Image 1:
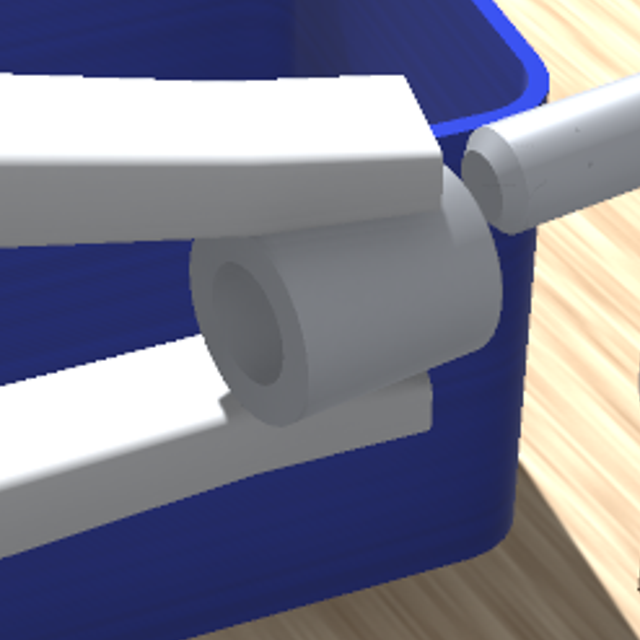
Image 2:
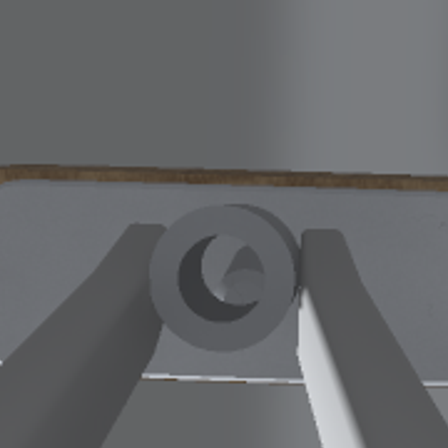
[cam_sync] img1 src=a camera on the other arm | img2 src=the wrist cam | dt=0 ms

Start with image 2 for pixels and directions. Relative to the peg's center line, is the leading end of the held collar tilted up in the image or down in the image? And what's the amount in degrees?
down, 3°
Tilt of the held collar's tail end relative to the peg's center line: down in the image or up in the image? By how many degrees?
up, 3°
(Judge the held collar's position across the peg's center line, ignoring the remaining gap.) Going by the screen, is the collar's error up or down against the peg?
The error is up on the screen.
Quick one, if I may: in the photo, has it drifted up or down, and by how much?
Up, 7 mm
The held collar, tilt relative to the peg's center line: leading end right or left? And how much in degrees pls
right, 3°
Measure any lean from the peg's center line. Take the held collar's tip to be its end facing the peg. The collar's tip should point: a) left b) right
a
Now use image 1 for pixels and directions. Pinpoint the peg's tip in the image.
[481, 186]
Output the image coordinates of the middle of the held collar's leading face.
[440, 251]
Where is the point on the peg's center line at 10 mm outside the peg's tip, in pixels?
[389, 219]
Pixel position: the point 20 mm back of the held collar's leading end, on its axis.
[252, 322]
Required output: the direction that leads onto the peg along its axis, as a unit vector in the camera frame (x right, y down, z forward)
[0.85, -0.34, 0.40]
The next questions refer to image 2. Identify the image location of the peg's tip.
[245, 303]
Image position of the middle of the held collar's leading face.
[238, 267]
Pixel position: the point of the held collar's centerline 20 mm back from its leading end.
[221, 278]
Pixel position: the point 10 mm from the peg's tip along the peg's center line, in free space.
[241, 315]
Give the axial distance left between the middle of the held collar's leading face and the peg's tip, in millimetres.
9 mm
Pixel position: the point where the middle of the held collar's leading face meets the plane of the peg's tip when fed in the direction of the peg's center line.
[242, 259]
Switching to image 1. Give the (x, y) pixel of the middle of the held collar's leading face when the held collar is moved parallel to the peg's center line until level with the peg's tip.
[524, 221]
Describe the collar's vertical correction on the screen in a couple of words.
Move it up
